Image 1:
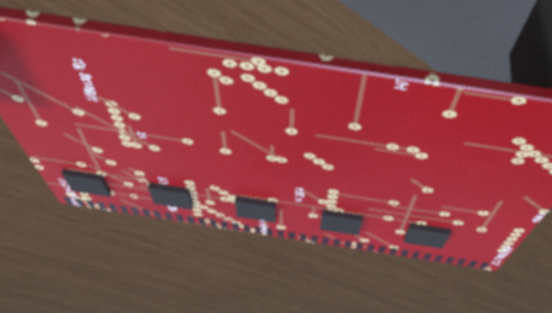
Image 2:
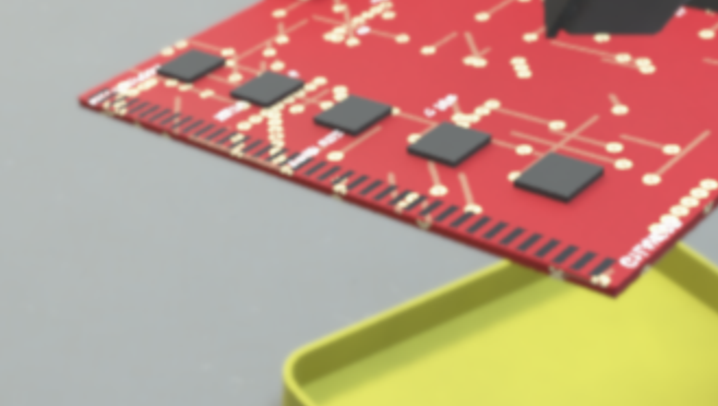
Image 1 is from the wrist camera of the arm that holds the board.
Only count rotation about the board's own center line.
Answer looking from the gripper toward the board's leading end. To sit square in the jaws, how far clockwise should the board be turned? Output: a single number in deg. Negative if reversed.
-10
